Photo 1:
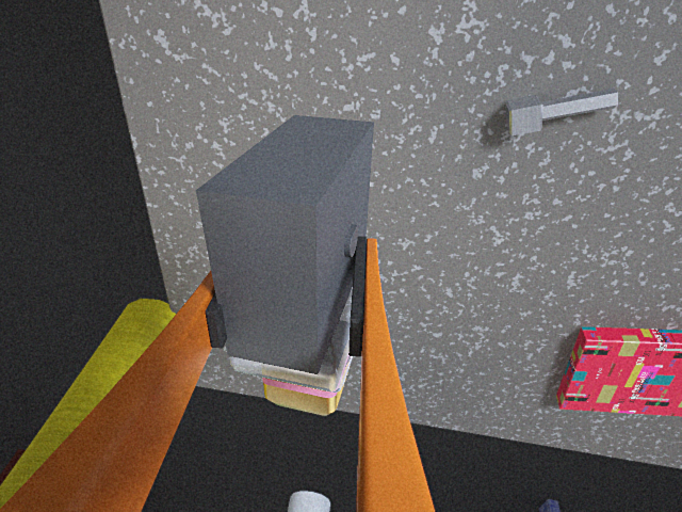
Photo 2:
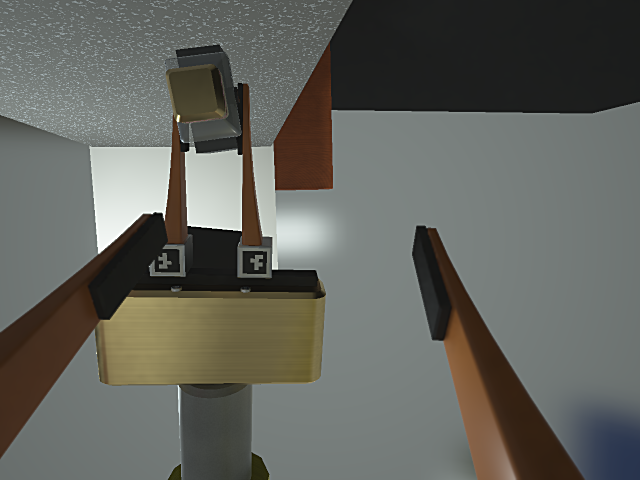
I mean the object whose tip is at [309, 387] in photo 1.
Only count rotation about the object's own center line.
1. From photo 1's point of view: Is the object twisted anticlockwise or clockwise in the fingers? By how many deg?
clockwise, 10.6°

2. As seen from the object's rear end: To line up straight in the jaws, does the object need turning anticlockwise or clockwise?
anticlockwise

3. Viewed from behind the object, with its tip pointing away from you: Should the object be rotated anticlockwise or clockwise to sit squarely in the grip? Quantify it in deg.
anticlockwise, 10.6°

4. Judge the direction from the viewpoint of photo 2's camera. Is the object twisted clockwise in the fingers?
no
